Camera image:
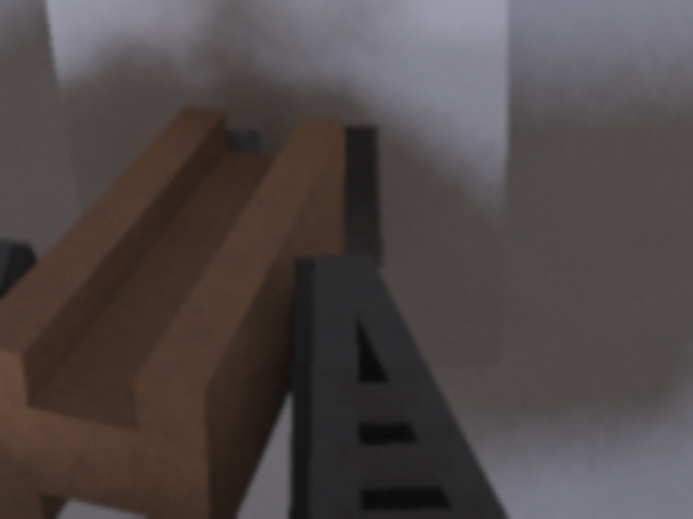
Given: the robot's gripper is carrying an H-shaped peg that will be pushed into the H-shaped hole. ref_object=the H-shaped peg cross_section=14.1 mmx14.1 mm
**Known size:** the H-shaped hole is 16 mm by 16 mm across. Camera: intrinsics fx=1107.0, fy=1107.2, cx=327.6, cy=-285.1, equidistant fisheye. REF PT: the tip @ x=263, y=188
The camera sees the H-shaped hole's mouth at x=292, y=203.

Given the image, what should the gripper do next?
Swing the H-shaped peg's tail end 12° right and 7° away from the camera, pivoting on its tip. Roll it 3° counterclockwise, as seen from its tail end. Shift the H-shaped peg 2.6 mm right and 3.1 mm away from the camera. Then push it straight in.
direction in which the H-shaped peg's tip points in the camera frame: [0.20, -0.01, 0.98]
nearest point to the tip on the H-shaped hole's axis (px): x=291, y=218
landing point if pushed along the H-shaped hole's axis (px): x=265, y=173
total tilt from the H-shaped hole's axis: 14°
